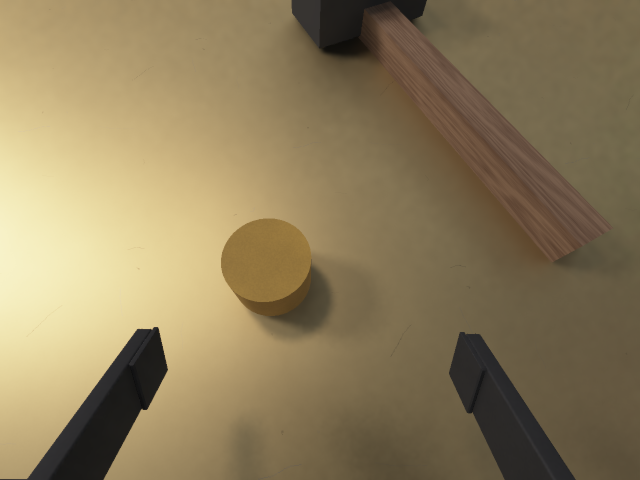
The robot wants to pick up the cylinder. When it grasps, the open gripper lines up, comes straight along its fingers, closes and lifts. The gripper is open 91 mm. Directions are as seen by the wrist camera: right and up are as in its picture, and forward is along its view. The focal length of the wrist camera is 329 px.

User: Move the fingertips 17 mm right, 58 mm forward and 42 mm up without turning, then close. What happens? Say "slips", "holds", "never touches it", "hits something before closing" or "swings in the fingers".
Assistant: hits something before closing

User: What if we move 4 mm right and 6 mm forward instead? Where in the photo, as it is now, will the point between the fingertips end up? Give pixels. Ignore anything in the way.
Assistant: (323, 344)

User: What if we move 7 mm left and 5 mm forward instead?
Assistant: (290, 345)

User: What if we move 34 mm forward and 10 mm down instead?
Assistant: (313, 347)

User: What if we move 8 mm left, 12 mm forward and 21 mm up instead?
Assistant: (288, 280)

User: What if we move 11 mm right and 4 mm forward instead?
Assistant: (342, 346)

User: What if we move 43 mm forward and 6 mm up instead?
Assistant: (313, 304)
